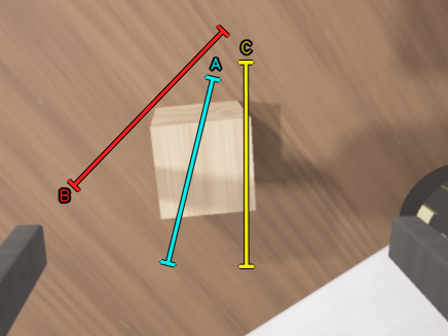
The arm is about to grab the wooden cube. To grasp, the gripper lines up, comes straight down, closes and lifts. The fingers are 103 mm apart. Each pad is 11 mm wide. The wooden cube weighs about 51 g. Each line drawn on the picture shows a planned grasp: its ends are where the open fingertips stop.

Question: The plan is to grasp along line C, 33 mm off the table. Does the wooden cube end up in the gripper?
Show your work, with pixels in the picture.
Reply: Open fingertips: (246, 62) and (246, 266)
Way in: clear.
The fingers overlap it by 11 mm from their tips.
Width at the pads: 43 mm
Once gripped, the pads press on it head-on.
Weight: about 51 g
Center of mass: (201, 155), 20 mm horizontally from the middle of where it's gripped
The pads can hold that.
Answer: Yes.
